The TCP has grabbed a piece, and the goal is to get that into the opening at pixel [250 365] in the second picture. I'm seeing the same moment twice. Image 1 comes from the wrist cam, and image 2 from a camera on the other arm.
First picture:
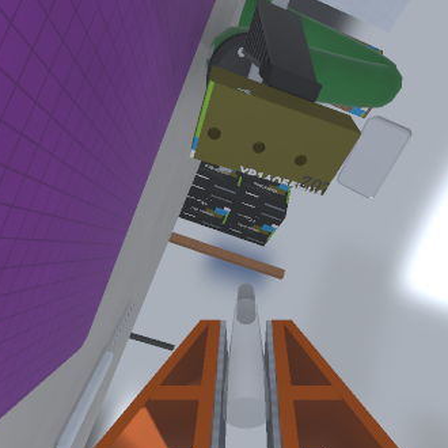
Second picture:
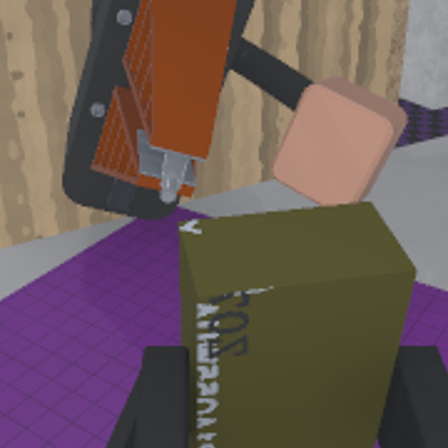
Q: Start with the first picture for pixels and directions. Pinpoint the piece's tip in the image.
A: (246, 288)
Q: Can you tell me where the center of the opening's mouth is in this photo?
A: (258, 147)
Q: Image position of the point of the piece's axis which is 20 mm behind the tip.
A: (246, 358)
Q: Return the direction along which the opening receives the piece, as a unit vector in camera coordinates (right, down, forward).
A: [-0.02, -0.66, 0.75]
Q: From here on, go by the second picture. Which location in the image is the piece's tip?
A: (167, 197)
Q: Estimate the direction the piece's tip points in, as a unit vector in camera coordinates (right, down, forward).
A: [-0.07, 0.48, -0.88]
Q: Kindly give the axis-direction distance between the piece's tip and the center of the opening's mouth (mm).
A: 58.7
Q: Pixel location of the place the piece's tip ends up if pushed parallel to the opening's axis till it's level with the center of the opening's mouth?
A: (214, 385)
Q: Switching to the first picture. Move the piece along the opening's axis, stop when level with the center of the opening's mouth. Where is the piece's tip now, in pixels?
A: (242, 159)
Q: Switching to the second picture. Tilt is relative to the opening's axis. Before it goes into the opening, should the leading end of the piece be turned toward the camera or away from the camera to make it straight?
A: away
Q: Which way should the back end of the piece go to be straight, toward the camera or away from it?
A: Toward the camera, by 9°.
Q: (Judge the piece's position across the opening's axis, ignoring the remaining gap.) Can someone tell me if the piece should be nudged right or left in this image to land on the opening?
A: It should be nudged right.
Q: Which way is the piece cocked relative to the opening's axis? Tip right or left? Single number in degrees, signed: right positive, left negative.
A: -12
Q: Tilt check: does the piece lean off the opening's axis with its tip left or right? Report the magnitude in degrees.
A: 12° left
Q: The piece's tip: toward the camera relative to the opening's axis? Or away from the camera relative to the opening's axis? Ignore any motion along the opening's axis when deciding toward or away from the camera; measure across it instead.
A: Away
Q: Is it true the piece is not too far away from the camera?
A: No
